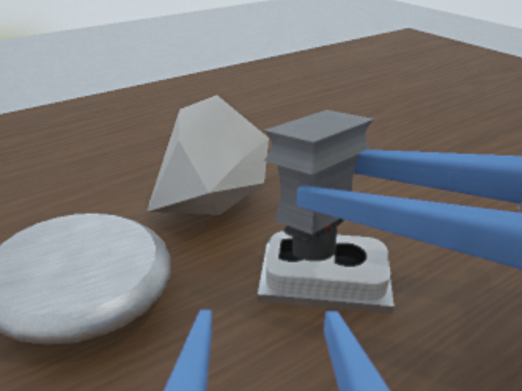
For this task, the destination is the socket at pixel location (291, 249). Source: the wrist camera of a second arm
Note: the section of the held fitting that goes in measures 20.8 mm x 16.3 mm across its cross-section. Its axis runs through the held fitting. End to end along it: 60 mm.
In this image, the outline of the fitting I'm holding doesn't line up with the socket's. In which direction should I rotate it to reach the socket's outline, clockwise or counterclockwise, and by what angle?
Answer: Counterclockwise, 34.8°.
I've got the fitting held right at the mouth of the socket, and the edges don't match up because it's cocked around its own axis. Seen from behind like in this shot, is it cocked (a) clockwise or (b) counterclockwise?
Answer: a
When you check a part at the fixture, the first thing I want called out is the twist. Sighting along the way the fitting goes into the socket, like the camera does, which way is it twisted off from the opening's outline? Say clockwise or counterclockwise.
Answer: clockwise
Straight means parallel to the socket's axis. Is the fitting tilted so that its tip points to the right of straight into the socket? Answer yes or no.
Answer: yes
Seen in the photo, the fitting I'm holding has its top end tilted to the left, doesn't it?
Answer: Yes
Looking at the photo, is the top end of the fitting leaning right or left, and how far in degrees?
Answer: Left, 1.6°
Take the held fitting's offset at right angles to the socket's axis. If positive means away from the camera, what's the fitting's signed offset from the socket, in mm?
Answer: -24.1 mm
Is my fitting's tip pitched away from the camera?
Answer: No.
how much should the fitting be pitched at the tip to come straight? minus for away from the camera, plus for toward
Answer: -7.5°
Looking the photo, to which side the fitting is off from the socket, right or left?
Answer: Right
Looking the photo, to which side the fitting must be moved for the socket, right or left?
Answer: Left
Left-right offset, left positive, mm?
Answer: -10.9 mm
